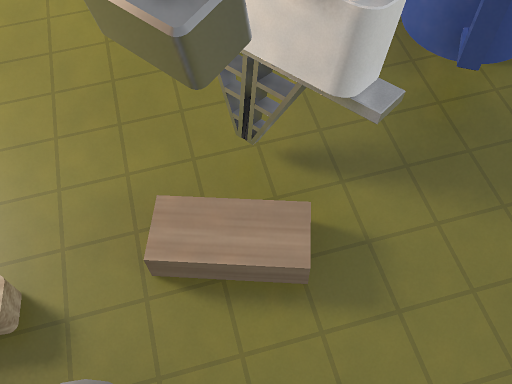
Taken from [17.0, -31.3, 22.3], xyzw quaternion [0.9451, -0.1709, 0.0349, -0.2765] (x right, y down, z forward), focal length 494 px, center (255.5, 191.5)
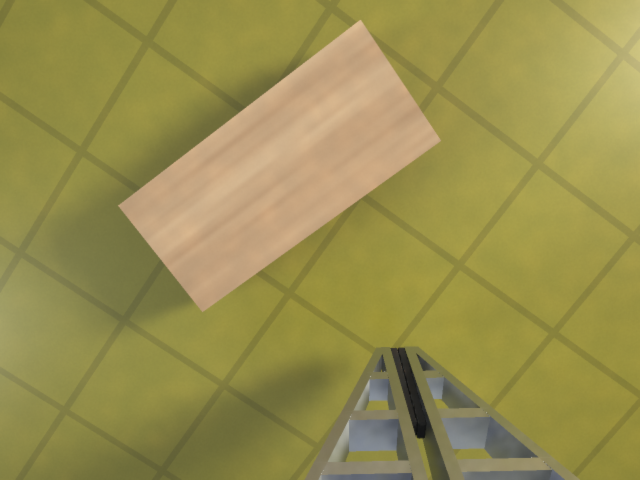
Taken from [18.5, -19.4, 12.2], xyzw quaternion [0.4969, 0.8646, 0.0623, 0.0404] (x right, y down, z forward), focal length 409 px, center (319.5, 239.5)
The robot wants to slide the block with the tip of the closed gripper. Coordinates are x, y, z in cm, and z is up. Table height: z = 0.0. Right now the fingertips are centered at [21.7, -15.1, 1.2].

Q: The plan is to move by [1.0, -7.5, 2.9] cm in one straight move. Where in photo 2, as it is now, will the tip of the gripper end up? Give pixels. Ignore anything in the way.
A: [82, 279]

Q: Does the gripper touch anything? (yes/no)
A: no

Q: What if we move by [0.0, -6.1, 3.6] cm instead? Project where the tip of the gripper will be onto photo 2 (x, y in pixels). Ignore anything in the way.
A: [149, 278]

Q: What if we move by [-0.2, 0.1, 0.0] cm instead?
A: [404, 350]

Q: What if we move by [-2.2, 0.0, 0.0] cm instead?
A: [439, 287]

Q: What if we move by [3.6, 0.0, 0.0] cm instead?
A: [331, 454]
